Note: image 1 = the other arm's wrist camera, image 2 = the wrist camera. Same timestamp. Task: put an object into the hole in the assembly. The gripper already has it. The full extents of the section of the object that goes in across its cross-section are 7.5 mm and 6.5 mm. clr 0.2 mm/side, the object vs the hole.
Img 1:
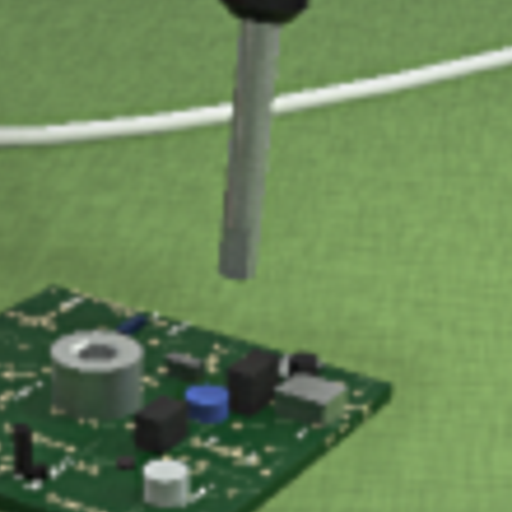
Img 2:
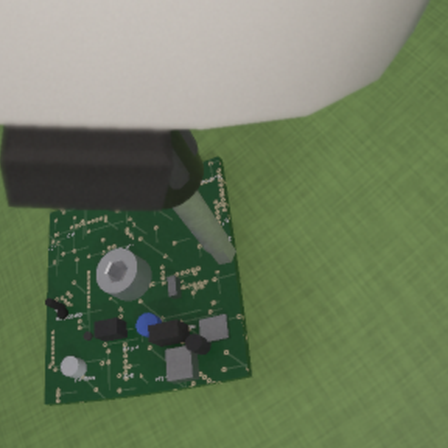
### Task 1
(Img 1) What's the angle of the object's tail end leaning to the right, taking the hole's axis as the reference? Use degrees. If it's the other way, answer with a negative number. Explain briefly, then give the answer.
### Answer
Leading end at [236, 276]
50 mm back along its center line: [261, 9]
If it were straight, that would be at [242, 15]
The difference has a component of 21.1 px to the right
At about 5.57 px/mm, that's 21.1 / 5.57 = 3.8 mm
Its tail end leans asin(3.8 / 50) = 4° that way, so its leading end points to the left
Final answer: +4

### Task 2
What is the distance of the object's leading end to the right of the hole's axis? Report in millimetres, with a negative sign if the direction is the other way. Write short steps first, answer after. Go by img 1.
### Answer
Leading end at [236, 276], hole at [96, 350]
Gap along the axis ≈ 2.0 mm
Pushed straight in, it lands at [236, 286]
Its miss has a component of 139.0 px to the right
Scale that way ≈ 5.42 px/mm
Offset = 139.0 / 5.42 = 25.6 mm
Final answer: +25.6

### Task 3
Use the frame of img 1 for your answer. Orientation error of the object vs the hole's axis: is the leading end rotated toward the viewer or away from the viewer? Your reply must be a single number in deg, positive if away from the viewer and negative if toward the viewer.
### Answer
-7

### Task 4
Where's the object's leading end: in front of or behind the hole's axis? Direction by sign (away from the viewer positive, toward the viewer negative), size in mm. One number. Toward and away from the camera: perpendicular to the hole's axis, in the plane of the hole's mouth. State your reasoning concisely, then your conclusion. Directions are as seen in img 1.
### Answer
Img 1: leading end at [236, 276], hole at [96, 350]
Img 2: leading end at [224, 253], hole at [116, 270]
Let g be the gap along the axis, d the offset away from img 1's camera, and s the offset to the right in img 1
s ≈ 25.6 mm
In img 1 it looks 14.2 mm out along the axis: 0.9 g + 0.43 d - 0.02 s = 14.2
In img 2 it looks -19.9 mm across the axis (down is positive): -0.94 d + 0.33 s = -19.9
Solving: g = 1.9 mm, d = 30.2 mm
Final answer: +30.2
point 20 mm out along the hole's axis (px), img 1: [94, 245]
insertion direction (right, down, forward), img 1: [-0.07, 0.84, 0.54]
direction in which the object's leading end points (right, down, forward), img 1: [-0.13, 0.89, 0.43]
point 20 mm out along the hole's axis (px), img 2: [81, 250]
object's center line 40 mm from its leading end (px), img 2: [183, 197]
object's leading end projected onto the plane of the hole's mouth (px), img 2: [227, 256]
